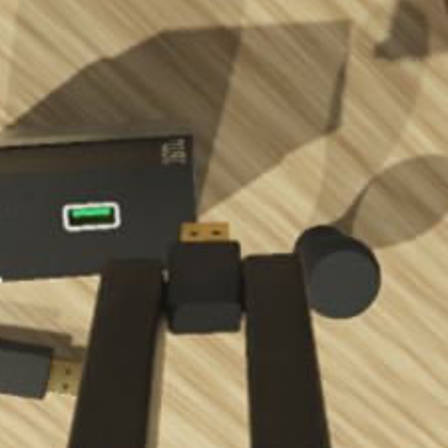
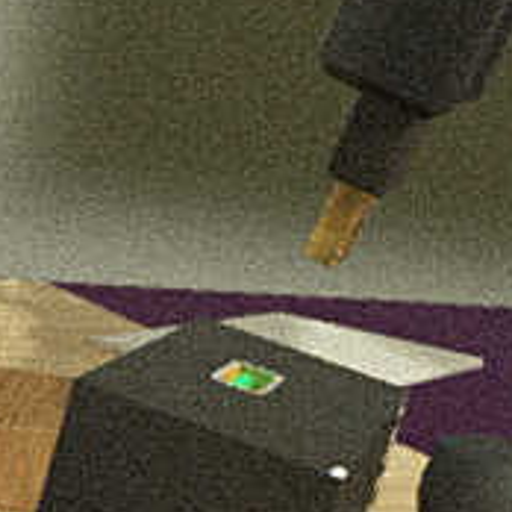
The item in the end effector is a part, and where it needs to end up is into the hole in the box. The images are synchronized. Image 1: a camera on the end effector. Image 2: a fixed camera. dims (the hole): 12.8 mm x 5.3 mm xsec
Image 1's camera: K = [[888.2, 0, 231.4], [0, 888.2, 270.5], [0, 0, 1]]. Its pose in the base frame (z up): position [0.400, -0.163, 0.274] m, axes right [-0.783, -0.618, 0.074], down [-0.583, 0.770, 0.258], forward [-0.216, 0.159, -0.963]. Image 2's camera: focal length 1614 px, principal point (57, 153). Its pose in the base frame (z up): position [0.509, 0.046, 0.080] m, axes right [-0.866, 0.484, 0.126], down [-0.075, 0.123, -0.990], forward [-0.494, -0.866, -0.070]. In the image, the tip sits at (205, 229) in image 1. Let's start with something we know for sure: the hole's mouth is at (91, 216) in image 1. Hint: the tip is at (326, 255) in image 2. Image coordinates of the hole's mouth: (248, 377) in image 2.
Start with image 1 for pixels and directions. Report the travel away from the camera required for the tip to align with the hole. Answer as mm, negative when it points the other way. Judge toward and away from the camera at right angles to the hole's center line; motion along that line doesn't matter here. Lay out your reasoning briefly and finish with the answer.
Image 1: tip at (205, 229), hole at (91, 216)
Image 2: tip at (326, 255), hole at (248, 377)
Let g be the gap along the axis, d the offset away from image 1's camera, and s the offset to the right in image 1
s ≈ 29.5 mm
In image 1 it looks -1.9 mm out along the axis: 0.36 g + 0.92 d - 0.16 s = -1.9
In image 2 it looks 19.6 mm out along the axis: 0.98 g - 0.06 d + 0.21 s = 19.6
Solving: g = 13.5 mm, d = -2.2 mm
Answer: 2.2
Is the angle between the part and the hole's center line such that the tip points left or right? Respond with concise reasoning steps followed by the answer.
Tip at (205, 229)
30 mm back along its center line: (204, 297)
If it were straight, that would be at (213, 279)
The difference has a component of 7.7 px left
At about 4.46 px/mm, that's 7.7 / 4.46 = 1.7 mm
Its rear end leans asin(1.7 / 30) = 3° that way, so its tip points right
Answer: right
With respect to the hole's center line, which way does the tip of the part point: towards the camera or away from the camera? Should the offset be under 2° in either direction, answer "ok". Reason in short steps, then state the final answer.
If it were straight, the part would be seen about 22° from end-on
It's seen about 30° from end-on
Its rear end leans 30 - 22 = 8° away from the camera, so its tip points towards the camera
Answer: towards
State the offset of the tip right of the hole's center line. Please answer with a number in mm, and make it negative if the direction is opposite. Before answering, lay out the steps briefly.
Tip at (205, 229), hole at (91, 216)
Gap along the axis ≈ 13.6 mm
Pushed straight in, it lands at (203, 211)
Its miss has a component of 111.5 px right
Scale that way ≈ 3.78 px/mm
Offset = 111.5 / 3.78 = 29.5 mm
Answer: 29.5
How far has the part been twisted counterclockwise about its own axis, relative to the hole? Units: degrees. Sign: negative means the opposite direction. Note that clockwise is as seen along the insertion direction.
0
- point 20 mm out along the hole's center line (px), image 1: (86, 245)
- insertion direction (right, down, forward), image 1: [-0.08, -0.41, 0.91]
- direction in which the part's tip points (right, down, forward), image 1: [-0.01, -0.55, 0.84]
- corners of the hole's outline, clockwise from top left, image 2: (216, 378), (240, 362), (279, 376), (257, 393)
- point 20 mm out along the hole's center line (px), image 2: (295, 225)
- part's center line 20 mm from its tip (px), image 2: (387, 128)
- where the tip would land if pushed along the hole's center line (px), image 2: (298, 346)
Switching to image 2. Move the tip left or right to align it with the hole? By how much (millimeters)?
left, 5.0 mm
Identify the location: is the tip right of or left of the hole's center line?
right
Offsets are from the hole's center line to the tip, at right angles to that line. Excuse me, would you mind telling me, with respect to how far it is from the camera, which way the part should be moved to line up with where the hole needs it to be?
Nearer the camera
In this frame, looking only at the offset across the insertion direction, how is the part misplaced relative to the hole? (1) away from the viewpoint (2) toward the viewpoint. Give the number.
1
